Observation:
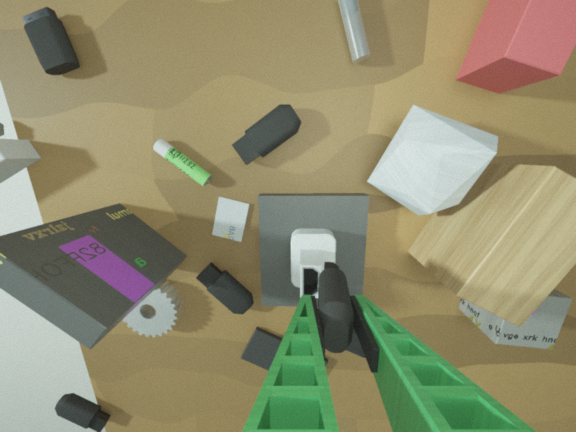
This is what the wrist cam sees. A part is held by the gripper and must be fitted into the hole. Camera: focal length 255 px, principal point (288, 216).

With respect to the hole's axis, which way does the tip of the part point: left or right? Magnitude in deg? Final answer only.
4.5° right
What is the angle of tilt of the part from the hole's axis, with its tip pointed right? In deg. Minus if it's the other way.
4.5
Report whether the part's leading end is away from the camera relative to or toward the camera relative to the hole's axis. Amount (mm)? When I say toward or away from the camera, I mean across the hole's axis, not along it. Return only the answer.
7.2 mm toward
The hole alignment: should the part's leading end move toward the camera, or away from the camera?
away
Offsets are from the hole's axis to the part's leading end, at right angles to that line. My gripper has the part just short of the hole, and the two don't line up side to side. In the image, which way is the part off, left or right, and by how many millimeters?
Right, 12.1 mm
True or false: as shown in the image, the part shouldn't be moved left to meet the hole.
False
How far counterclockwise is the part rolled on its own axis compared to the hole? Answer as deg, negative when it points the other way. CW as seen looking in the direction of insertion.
-0.5
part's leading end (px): (331, 276)
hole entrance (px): (310, 282)
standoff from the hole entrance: 10.0 mm
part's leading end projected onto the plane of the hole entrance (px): (329, 268)
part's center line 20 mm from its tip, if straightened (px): (336, 295)
